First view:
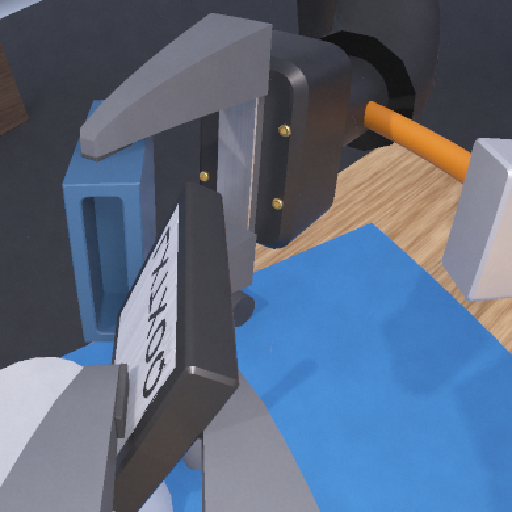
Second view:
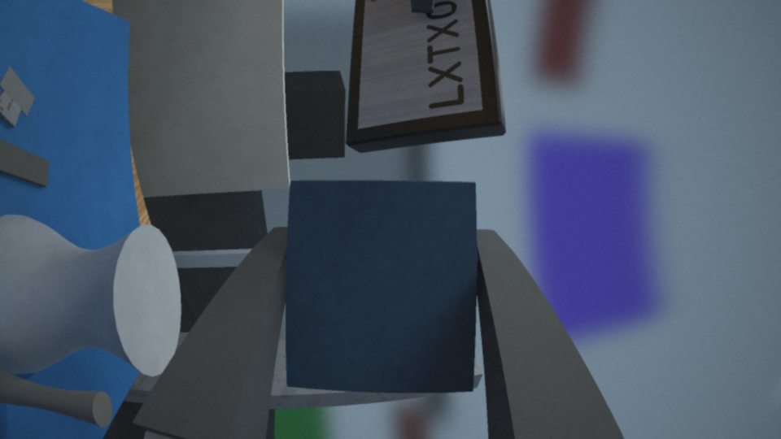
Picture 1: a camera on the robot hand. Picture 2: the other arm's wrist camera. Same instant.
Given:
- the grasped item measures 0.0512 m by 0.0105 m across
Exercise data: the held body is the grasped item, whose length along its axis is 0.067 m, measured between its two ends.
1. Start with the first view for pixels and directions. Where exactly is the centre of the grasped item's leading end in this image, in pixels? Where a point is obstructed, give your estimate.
(165, 258)

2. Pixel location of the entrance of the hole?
(108, 271)

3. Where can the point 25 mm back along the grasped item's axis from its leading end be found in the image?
(163, 317)

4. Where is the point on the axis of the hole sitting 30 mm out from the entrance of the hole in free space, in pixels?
(97, 338)

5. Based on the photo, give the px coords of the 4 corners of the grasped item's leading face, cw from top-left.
(189, 182), (219, 194), (146, 323), (119, 314)

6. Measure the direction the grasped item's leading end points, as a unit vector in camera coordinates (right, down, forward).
[0.02, -0.70, 0.71]

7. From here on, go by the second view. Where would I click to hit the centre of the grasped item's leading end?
(422, 139)

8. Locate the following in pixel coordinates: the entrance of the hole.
(382, 187)

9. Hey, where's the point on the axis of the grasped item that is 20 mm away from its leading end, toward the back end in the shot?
(421, 83)

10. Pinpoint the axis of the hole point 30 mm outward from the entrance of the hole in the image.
(384, 109)

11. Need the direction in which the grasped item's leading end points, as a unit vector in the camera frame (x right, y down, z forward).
[-0.01, 0.99, -0.13]

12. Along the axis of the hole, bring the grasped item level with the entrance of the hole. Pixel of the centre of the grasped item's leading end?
(423, 174)

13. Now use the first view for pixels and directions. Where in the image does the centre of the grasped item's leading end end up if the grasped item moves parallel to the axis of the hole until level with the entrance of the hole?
(166, 236)

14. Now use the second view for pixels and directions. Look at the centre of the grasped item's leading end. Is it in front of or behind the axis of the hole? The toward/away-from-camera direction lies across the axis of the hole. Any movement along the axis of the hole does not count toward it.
In front

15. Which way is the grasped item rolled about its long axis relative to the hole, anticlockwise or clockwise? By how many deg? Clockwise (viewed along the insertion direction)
25° clockwise

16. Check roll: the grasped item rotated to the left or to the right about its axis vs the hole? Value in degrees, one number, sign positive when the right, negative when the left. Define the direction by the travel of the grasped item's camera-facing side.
-25

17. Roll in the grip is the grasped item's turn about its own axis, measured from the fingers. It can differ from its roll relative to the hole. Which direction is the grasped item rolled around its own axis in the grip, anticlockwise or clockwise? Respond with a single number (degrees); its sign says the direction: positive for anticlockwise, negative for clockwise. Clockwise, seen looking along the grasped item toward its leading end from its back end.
-25
